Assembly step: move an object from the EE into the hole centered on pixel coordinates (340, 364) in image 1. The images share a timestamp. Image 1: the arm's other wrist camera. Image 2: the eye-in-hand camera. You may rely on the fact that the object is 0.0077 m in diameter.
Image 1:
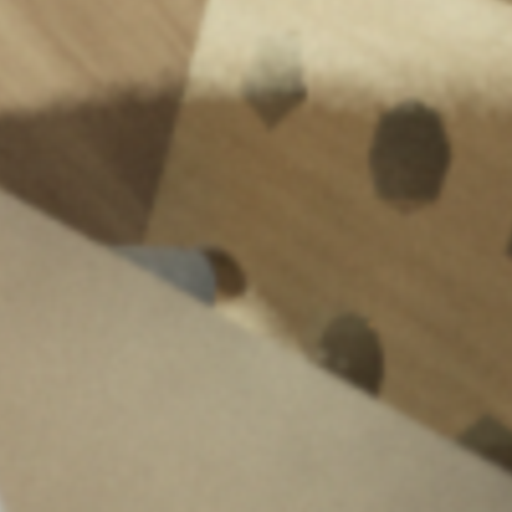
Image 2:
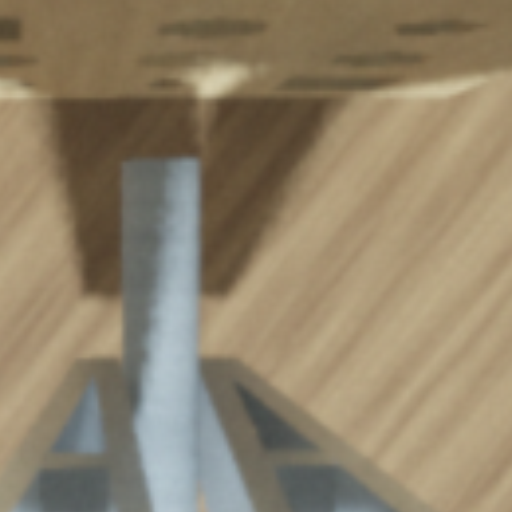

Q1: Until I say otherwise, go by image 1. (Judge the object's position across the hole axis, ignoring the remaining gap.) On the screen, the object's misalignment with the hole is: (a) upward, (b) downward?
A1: (a) upward
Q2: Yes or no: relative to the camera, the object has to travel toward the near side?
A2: Yes
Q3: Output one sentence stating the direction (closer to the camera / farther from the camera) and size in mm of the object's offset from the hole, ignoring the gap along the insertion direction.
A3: The object is 8.4 mm farther from the camera.
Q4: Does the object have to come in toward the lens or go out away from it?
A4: in
